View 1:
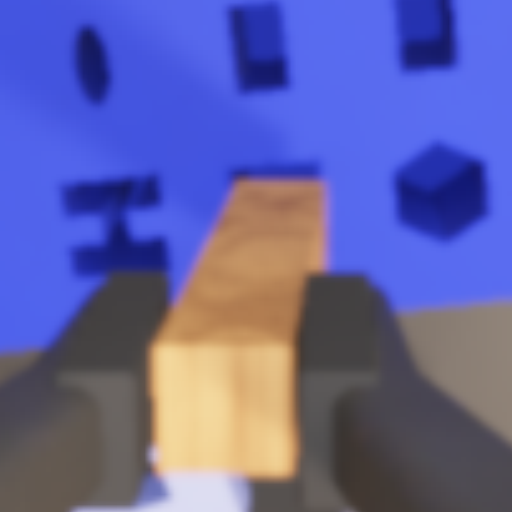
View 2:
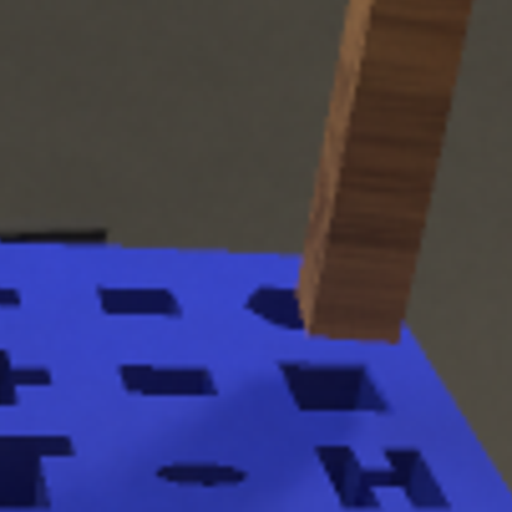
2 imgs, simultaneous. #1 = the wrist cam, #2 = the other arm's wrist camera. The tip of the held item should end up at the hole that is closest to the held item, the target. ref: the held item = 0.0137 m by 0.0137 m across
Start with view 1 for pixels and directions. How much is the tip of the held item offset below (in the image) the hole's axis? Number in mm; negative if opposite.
0.0

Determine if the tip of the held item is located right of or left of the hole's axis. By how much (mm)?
right, 1.1 mm

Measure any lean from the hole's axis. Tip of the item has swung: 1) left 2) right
2
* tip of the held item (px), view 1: [282, 225]
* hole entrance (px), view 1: [278, 210]
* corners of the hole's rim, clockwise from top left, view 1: [228, 171], [317, 162], [326, 247], [239, 257]
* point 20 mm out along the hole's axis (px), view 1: [273, 238]
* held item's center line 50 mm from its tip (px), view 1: [255, 311]
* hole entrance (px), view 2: [334, 385]
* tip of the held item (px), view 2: [346, 317]
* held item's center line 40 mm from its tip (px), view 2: [396, 69]
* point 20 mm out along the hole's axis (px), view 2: [358, 267]
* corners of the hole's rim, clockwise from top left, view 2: [279, 362], [364, 365], [390, 410], [301, 407]
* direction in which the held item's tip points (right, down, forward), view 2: [-0.13, 0.83, 0.54]
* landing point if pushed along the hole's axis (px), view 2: [333, 382]
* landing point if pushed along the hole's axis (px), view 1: [284, 210]
